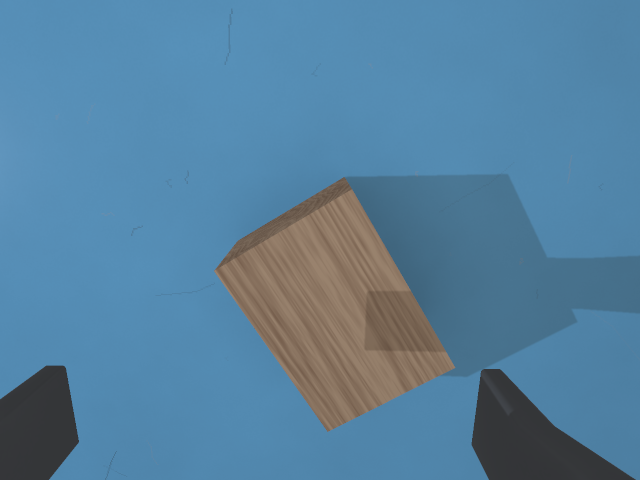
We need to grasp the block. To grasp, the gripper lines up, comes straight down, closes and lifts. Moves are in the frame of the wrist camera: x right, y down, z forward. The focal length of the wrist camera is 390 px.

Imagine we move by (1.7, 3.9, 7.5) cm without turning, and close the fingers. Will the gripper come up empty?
Yes.

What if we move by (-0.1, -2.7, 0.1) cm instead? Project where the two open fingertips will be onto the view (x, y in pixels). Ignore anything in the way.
(70, 291) and (471, 295)

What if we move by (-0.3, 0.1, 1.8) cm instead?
(101, 383) and (438, 386)

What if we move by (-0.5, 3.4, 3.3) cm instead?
(122, 466) and (418, 468)

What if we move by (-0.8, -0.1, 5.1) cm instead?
(138, 342) and (399, 345)
